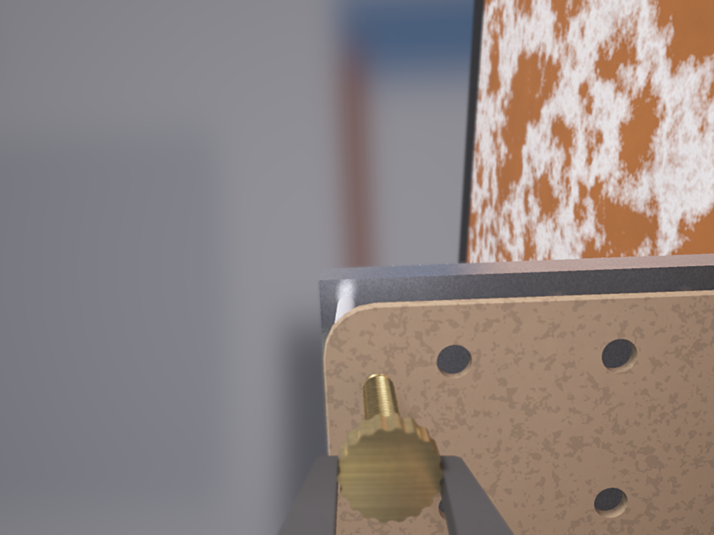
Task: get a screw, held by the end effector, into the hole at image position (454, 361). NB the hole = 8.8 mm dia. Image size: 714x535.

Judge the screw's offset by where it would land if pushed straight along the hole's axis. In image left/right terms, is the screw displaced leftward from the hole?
Yes
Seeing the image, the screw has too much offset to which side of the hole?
The left
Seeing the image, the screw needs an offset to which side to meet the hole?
The right
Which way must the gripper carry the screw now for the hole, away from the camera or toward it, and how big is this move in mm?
Toward the camera, 1.3 mm.
